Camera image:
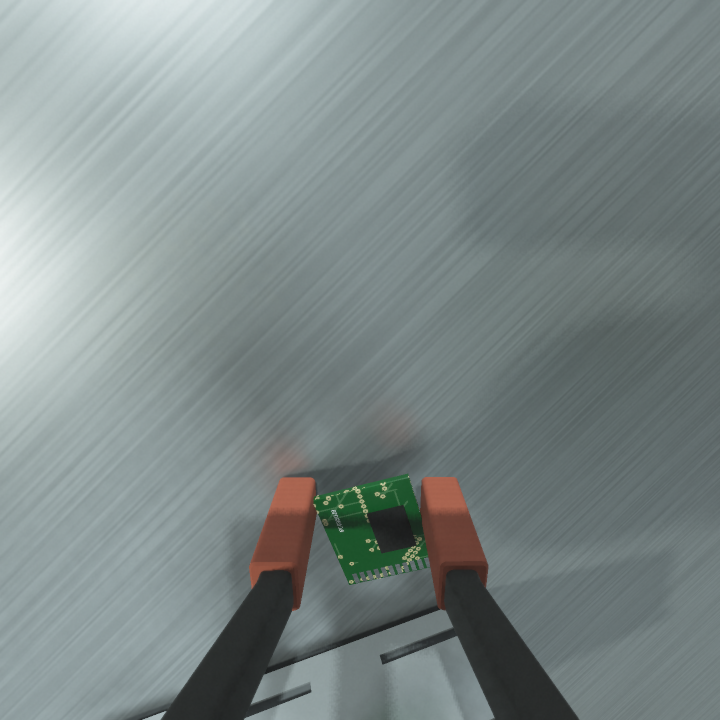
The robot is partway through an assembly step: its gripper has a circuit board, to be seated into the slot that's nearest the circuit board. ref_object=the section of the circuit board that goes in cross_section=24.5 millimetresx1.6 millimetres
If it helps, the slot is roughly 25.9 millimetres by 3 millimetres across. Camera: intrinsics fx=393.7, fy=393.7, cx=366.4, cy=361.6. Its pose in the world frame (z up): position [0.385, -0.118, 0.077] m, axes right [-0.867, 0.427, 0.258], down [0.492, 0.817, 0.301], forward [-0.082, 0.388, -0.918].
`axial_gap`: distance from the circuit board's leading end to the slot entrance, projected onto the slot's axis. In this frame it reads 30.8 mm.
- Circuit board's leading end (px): [392, 573]
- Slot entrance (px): [421, 644]
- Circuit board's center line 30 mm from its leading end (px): [360, 489]
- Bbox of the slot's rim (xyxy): [379, 624, 462, 664]
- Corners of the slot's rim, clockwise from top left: [379, 654], [458, 624], [462, 633], [382, 664]
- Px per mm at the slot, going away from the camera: 3.4
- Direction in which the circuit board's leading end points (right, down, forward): [0.28, 0.89, 0.37]
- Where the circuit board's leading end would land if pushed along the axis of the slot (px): [404, 649]
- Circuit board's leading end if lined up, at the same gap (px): [411, 567]
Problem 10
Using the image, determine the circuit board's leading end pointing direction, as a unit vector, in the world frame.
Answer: [0.16, 0.99, 0.00]
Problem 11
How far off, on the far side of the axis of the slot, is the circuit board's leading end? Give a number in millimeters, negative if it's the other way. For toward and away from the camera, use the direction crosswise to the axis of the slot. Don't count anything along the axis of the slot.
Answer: -1.0
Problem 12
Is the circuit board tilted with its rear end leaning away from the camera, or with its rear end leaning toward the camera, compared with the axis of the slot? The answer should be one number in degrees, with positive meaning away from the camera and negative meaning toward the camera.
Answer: -2
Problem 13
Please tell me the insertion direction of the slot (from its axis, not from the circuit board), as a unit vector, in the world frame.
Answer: [0.31, 0.95, 0.00]
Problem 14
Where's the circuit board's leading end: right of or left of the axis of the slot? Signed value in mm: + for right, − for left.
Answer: -5.4
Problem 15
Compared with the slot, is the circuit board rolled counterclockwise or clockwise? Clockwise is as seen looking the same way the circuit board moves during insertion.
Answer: Clockwise
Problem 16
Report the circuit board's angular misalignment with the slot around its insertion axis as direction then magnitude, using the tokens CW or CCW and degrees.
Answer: CW 15
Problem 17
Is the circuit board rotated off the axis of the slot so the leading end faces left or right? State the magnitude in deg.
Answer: Right, 9°
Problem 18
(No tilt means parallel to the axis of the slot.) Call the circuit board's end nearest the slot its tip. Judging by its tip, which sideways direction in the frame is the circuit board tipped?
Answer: Right
